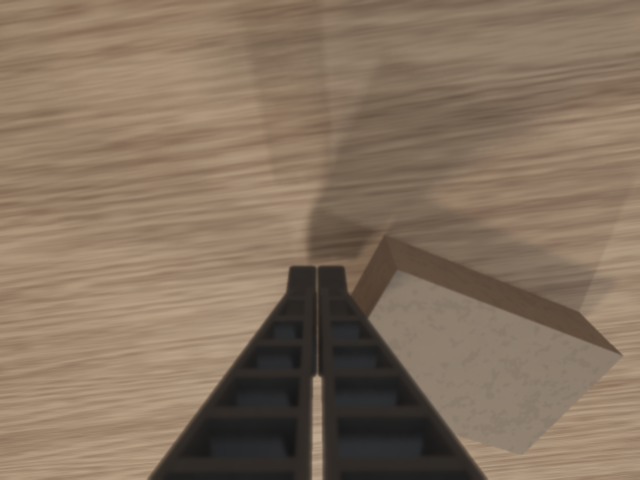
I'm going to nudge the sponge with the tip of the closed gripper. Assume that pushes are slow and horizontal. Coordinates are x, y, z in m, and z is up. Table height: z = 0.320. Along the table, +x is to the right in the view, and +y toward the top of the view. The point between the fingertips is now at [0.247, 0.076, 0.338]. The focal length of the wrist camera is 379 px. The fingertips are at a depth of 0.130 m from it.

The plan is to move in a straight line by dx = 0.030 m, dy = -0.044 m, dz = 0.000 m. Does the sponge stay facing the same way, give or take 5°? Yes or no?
No
